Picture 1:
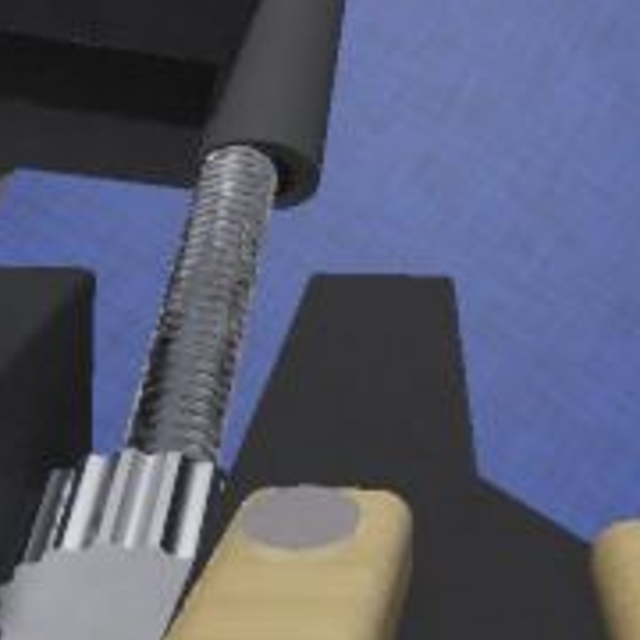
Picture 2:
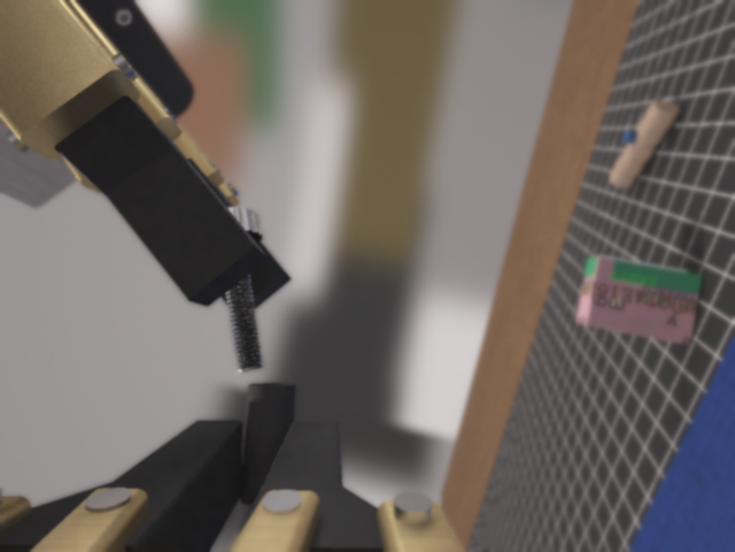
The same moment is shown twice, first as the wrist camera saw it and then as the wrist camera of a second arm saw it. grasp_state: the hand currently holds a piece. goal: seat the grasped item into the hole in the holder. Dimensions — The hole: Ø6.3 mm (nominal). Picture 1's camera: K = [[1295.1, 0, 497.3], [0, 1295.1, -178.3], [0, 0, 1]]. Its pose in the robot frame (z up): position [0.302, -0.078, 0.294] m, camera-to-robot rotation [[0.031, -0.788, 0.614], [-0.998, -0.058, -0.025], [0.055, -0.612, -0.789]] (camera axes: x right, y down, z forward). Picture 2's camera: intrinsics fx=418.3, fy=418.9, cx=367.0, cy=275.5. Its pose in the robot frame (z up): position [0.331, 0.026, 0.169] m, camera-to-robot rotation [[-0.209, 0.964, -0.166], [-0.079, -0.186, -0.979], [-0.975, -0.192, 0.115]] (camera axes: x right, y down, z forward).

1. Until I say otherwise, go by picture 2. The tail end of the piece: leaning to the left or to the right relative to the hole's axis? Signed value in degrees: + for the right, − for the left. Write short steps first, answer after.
Tip at [251, 370]
10 mm back along its center line: [244, 323]
If it were straight, that would be at [254, 322]
The difference has a component of 10.5 px to the left
At about 4.81 px/mm, that's 10.5 / 4.81 = 2.2 mm
Its tail end leans asin(2.2 / 10) = 13° that way, so its tip points to the right
Answer: -13

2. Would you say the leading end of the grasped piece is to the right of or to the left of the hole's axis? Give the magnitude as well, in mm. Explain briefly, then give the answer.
Tip at [251, 370], hole at [272, 384]
Gap along the axis ≈ 2.8 mm
Pushed straight in, it lands at [250, 383]
Its miss has a component of 21.7 px to the left
Scale that way ≈ 4.9 px/mm
Offset = 21.7 / 4.9 = 4.4 mm
Answer: left, 4.4 mm

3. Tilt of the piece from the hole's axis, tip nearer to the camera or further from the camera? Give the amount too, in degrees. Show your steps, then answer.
If it were straight, the piece would be seen about 88° from end-on
It's seen about 93° from end-on
Its tail end leans 93 - 88 = 5° further from the camera, so its tip points nearer to the camera
Answer: nearer, 5°
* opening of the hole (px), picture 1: [258, 176]
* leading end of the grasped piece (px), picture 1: [239, 173]
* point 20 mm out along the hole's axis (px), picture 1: [211, 427]
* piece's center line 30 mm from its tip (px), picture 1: [146, 552]
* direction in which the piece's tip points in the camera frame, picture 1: [0.00, -0.46, 0.89]
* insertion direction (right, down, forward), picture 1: [0.02, -0.65, 0.76]
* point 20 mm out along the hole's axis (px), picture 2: [277, 290]
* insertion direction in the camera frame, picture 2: [-0.02, 0.98, -0.19]
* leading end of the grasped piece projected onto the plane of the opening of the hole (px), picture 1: [245, 143]

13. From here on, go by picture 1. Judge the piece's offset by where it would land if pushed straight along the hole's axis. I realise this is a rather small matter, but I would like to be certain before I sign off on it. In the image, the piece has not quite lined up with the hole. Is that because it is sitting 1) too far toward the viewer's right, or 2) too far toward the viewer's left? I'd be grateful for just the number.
2

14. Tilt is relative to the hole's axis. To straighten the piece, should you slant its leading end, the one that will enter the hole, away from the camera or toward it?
toward
